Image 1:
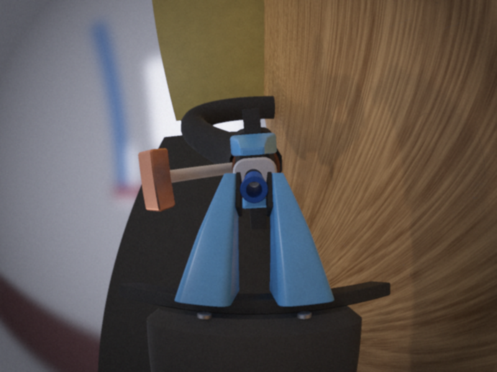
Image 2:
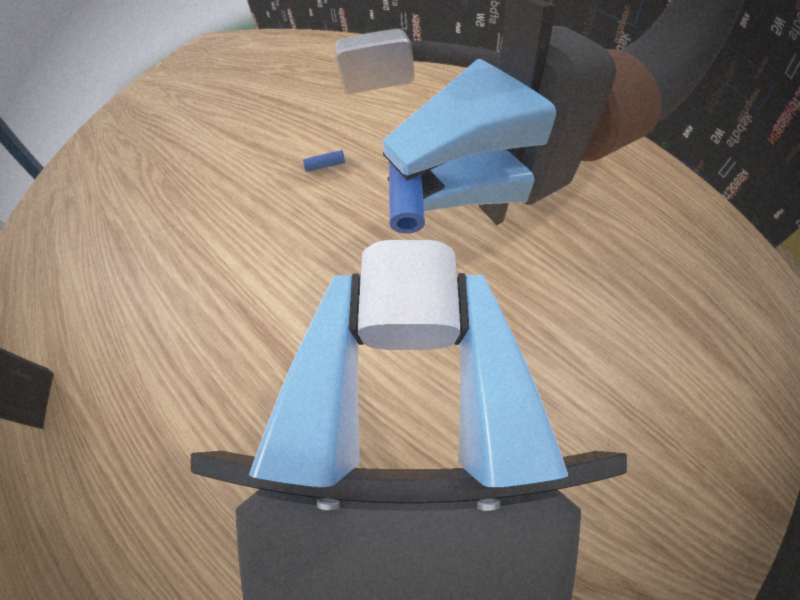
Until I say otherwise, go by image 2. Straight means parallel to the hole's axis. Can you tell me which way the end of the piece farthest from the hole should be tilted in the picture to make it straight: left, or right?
Right

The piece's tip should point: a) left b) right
a

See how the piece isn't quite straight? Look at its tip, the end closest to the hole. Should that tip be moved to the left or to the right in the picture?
Left
